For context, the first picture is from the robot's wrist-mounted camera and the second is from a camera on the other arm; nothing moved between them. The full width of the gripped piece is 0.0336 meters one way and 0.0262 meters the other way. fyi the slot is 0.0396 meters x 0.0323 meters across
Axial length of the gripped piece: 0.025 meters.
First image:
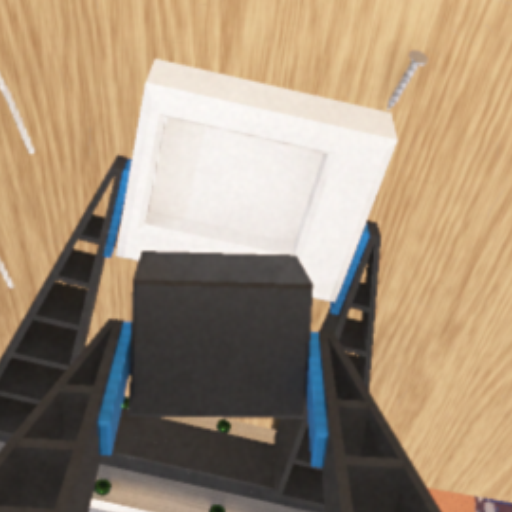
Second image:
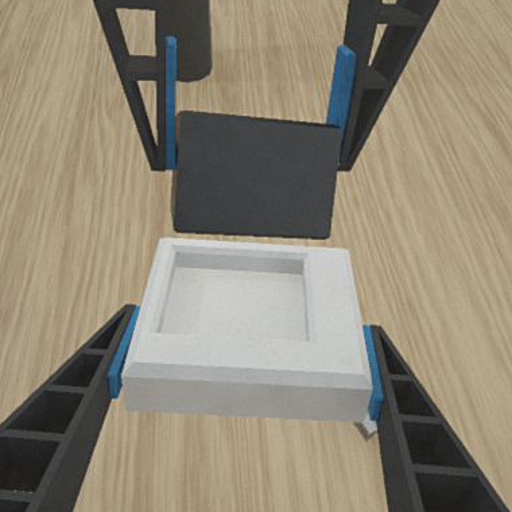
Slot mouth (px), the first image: (232, 193)
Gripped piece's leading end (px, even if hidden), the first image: (217, 310)
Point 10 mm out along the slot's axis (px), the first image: (229, 217)
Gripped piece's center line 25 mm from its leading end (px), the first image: (221, 351)
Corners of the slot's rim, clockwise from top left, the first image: (164, 120), (328, 157), (294, 260), (143, 227)
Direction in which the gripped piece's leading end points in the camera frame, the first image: [-0.07, -0.10, 0.99]
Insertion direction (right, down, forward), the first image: [0.06, -0.51, 0.86]
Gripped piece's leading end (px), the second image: (244, 225)
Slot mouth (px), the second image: (237, 289)
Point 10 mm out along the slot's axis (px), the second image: (238, 262)
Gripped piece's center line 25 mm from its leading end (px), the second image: (253, 117)
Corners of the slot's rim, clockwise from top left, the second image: (175, 248), (304, 256), (310, 337), (156, 328)
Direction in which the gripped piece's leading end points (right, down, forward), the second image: [-0.09, 0.99, 0.14]
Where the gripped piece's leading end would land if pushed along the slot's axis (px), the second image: (238, 316)
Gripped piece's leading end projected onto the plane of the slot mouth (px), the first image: (227, 227)

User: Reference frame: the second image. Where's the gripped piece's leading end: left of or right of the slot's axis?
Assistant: Right

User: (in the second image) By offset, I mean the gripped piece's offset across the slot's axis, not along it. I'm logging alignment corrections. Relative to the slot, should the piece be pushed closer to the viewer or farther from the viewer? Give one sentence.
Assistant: It should be pushed farther from the viewer.

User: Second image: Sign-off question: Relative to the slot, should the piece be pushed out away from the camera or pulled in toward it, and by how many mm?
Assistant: Out away from the camera, 10 mm

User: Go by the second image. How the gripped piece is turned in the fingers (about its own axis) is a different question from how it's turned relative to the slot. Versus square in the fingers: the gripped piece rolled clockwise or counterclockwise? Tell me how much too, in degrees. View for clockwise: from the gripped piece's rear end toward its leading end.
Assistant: Counterclockwise, 1 degree

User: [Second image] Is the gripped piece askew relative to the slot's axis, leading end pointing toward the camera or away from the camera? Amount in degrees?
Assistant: Toward, 26 degrees

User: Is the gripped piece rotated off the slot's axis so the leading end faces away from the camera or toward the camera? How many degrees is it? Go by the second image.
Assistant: Toward, 26 degrees

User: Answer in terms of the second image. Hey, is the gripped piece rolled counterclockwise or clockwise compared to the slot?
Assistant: Counterclockwise
